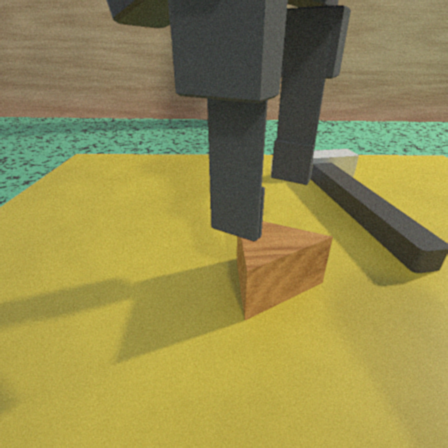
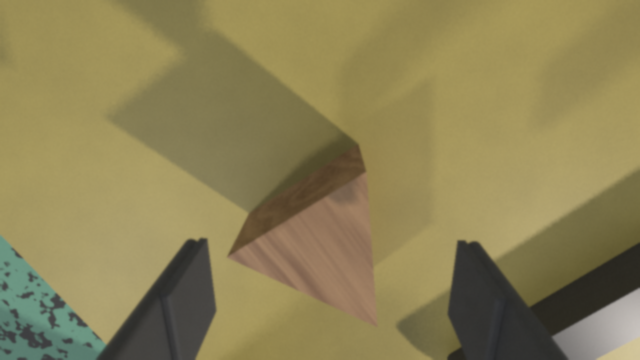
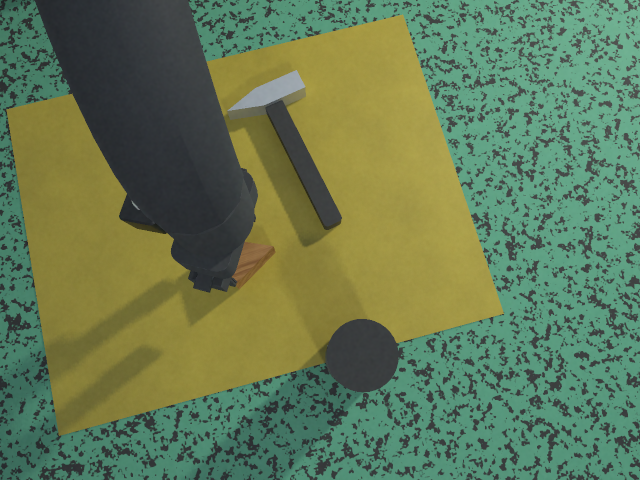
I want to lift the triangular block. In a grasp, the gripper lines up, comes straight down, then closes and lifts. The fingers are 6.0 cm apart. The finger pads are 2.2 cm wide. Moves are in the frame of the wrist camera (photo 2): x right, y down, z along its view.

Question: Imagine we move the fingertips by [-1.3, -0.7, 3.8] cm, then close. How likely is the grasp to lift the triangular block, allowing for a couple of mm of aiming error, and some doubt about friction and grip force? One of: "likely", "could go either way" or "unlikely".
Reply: likely

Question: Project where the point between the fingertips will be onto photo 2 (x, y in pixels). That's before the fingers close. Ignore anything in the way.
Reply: [292, 227]

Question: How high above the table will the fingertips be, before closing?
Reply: 1.2 cm

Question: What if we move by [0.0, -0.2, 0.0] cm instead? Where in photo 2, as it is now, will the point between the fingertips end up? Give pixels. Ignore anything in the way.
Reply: [330, 269]

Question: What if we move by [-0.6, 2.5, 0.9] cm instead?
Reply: [306, 358]
